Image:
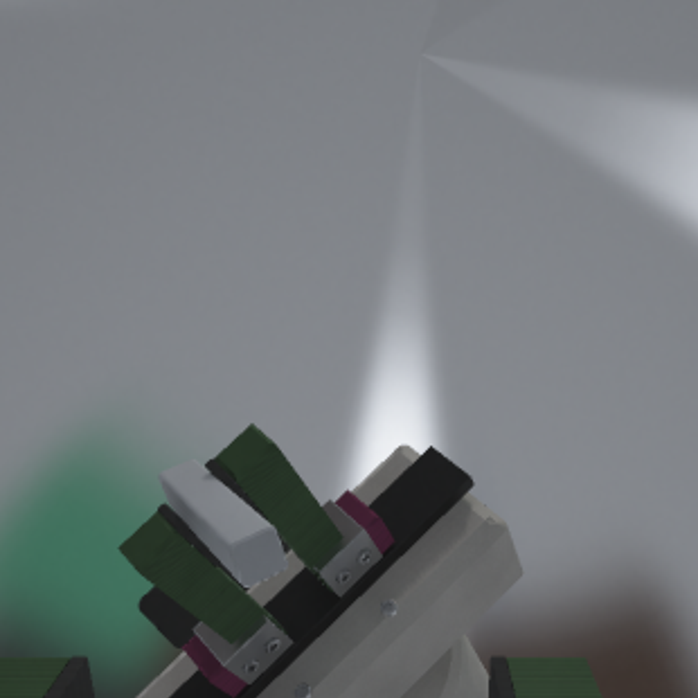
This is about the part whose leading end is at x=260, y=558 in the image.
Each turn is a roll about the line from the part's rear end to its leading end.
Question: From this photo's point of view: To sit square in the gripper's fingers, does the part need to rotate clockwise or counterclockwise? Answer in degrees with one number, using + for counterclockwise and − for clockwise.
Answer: 21

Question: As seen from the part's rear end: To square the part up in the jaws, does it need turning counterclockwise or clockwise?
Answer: clockwise
